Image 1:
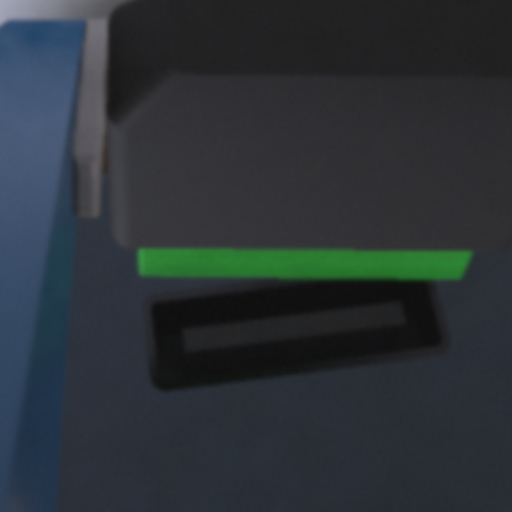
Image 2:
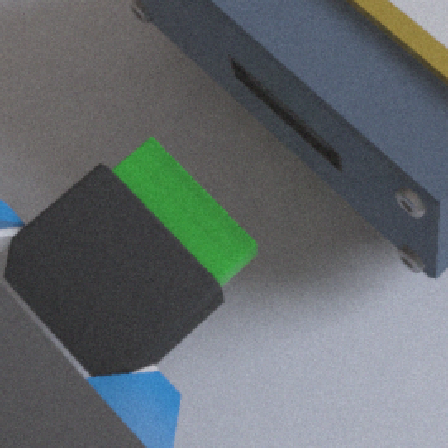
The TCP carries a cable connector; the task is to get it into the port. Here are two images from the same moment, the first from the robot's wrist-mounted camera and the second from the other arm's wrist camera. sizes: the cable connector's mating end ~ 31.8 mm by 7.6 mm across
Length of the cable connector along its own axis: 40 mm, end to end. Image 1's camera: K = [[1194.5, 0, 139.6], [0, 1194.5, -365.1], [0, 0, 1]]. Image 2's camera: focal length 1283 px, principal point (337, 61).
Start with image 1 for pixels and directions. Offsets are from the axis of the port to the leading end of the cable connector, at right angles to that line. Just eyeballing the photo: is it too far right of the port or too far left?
It's too far left.
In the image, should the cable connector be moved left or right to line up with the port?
Right
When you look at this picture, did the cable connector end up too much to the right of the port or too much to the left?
left
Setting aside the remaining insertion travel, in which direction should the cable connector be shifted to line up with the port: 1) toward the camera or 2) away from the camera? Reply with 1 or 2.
2
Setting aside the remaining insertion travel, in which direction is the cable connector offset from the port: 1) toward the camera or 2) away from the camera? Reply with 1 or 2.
1
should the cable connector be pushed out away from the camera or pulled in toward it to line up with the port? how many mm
pushed out away from the camera, 1 mm
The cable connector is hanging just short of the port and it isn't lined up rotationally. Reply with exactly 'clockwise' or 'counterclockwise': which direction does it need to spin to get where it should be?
counterclockwise
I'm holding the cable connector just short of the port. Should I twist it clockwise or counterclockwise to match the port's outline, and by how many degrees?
Counterclockwise, 7 degrees.
